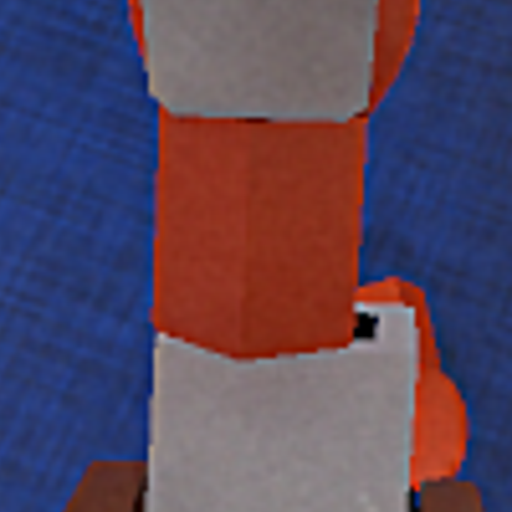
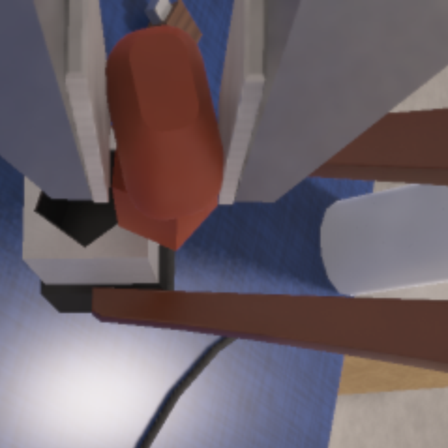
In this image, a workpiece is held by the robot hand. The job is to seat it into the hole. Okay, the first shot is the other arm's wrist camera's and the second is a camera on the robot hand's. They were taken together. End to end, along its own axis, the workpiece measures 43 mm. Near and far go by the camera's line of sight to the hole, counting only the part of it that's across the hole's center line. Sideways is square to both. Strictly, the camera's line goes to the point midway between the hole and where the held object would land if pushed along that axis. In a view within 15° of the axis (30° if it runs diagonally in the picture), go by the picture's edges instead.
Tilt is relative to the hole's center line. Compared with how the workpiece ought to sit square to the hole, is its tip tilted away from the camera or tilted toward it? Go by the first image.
Away from the camera
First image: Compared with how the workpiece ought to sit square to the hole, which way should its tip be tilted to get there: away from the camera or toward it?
Toward it
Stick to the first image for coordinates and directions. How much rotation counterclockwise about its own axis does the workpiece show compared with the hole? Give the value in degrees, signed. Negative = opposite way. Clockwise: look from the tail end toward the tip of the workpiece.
+13
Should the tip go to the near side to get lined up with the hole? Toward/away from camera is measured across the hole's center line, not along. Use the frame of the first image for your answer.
no
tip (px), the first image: (257,330)
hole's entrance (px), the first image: (294,321)
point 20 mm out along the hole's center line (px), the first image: (307,112)
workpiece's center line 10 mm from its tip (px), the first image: (263,218)
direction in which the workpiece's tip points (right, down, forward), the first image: [-0.07, 0.98, 0.19]
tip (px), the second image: (164,201)
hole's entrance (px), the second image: (86,193)
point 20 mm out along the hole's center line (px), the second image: (62,147)
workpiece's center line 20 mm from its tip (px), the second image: (164,156)
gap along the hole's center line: 2 mm
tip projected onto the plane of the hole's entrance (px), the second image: (165,205)
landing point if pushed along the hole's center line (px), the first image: (256,353)
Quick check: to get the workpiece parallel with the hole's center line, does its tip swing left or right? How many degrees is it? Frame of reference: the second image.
5° right
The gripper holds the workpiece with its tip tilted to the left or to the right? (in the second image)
The tip is tilted to the left.
